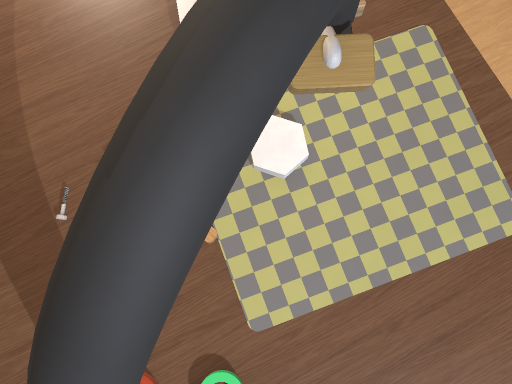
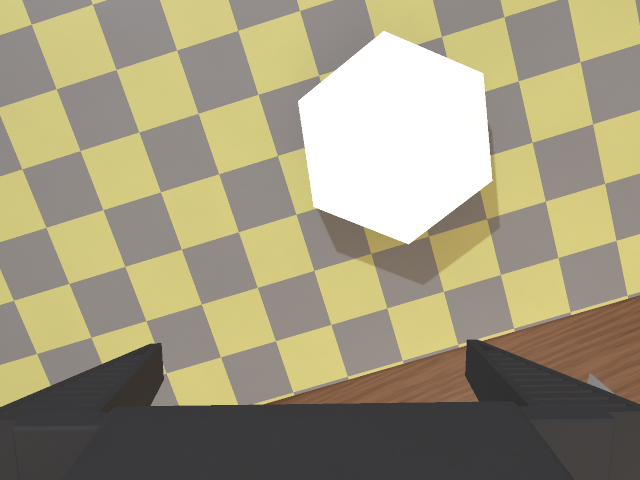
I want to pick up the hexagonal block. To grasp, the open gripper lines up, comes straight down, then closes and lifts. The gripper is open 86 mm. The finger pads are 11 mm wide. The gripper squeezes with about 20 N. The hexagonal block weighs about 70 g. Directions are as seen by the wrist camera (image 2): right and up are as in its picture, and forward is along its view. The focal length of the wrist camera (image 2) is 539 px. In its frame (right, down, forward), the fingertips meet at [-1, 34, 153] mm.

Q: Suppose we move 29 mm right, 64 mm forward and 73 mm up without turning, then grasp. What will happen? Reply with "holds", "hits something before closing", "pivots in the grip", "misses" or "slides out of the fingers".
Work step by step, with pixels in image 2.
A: Open fingertips: [282, 142] and [496, 140]
Their height above the table: 6 mm
Way in: clear.
The fingers overlap it by 13 mm from their tips.
Width at the pads: 71 mm
Once gripped, the pads press on it about 10° from head-on.
Weight: about 70 g
Center of mass: [393, 141], 2 mm horizontally from the middle of where it's gripped
The pads can hold that.
Answer: holds

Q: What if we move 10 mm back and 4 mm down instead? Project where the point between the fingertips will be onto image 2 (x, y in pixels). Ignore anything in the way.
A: [314, 382]

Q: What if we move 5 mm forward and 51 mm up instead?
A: [315, 183]

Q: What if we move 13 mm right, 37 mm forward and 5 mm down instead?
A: [352, 350]
